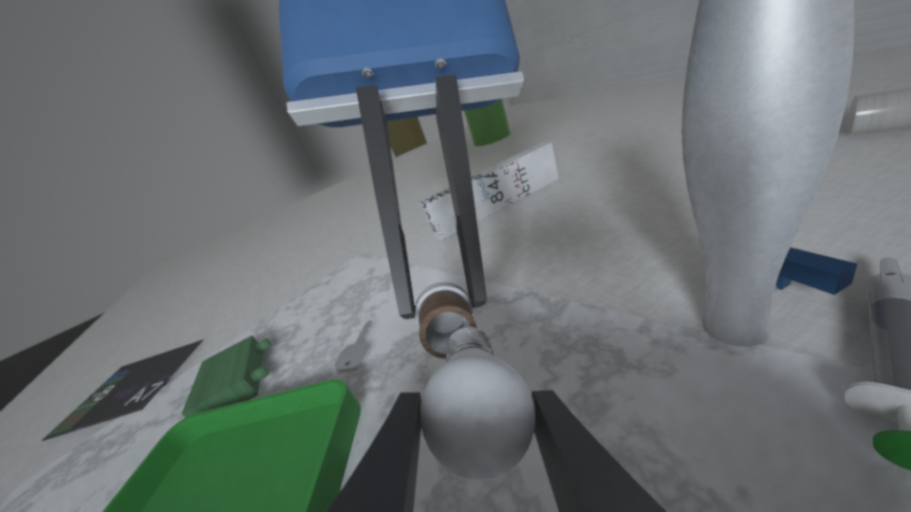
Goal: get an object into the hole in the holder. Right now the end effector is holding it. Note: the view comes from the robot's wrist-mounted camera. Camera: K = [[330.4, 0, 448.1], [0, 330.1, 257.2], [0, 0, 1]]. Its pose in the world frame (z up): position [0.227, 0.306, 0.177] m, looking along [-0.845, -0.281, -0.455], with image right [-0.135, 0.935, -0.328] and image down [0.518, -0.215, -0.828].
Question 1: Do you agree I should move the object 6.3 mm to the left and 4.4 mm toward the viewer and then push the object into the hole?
Not yet. Swing the object's rear end 5 degrees to the right and 3 degrees away from the viewer, pivoting on its leading end. Then make that move, and guide it straight in.
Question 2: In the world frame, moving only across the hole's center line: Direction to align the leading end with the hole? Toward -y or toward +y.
-y
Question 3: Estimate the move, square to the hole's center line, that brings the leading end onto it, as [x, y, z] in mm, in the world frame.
[0.8, -5.7, 5.1]
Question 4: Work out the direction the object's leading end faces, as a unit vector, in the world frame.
[-0.94, -0.22, -0.25]
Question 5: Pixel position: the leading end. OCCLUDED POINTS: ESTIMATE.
(468, 346)
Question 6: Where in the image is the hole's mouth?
(448, 333)
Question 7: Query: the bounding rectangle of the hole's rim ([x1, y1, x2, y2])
[425, 312, 470, 353]
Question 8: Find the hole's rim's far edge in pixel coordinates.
(453, 352)
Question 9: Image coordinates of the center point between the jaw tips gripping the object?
(476, 405)
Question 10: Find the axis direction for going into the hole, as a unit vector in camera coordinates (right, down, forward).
[-0.10, -0.26, 0.96]
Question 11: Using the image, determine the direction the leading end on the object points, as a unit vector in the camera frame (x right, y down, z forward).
[0.00, -0.24, 0.97]
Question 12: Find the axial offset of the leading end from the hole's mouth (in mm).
5.5 mm
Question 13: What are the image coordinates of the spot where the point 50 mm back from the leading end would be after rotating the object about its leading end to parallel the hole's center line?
(502, 457)
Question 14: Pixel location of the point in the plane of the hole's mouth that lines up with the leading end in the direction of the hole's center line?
(466, 338)
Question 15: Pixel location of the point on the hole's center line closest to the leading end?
(449, 340)
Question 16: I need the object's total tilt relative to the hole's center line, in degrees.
6 degrees
